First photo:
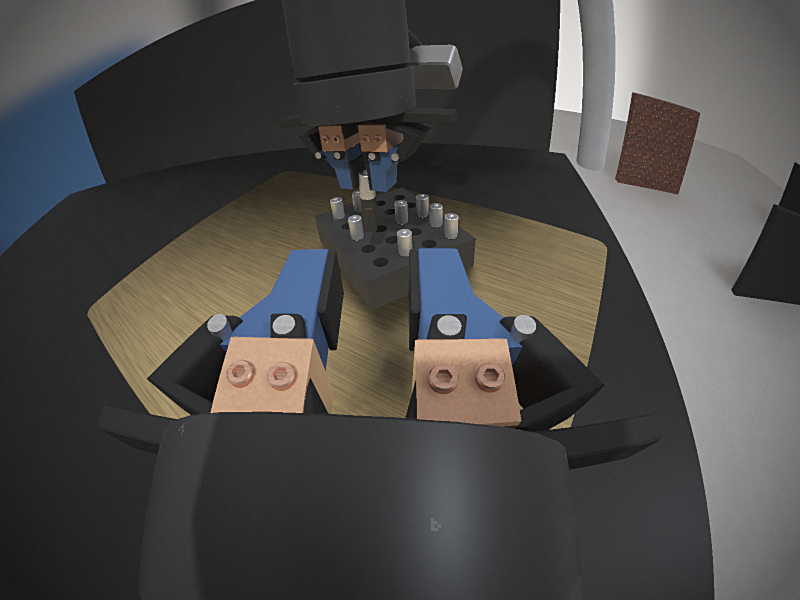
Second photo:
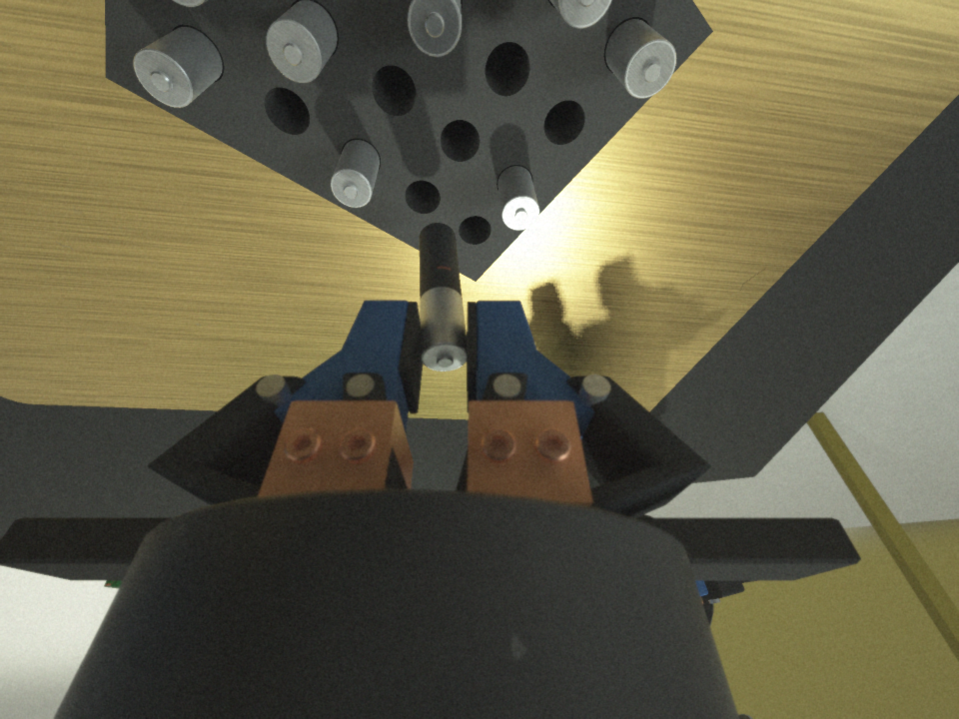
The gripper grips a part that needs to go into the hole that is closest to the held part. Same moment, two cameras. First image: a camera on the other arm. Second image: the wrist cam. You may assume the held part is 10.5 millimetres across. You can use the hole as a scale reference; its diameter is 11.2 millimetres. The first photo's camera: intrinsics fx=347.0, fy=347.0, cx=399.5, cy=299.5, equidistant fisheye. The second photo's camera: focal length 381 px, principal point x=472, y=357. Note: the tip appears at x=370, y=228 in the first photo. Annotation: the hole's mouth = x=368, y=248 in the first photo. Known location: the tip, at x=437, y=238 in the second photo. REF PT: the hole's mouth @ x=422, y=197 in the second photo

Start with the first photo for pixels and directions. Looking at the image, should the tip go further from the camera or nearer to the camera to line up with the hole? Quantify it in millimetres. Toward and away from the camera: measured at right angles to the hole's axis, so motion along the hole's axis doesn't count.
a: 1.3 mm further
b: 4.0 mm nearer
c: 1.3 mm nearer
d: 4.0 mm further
d
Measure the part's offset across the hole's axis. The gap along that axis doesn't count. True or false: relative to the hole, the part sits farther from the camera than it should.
False
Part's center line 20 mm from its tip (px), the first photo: x=368, y=204
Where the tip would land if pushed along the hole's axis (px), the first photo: x=373, y=250
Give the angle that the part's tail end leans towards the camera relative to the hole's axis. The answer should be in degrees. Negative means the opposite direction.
2
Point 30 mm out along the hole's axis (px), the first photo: x=363, y=214
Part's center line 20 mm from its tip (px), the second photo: x=440, y=284
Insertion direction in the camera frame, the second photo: [-0.03, -0.79, 0.62]
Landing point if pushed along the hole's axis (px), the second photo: x=439, y=201
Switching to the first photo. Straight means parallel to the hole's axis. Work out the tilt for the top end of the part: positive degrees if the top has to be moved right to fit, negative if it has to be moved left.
-3°
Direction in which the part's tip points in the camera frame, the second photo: [-0.09, -0.79, 0.61]
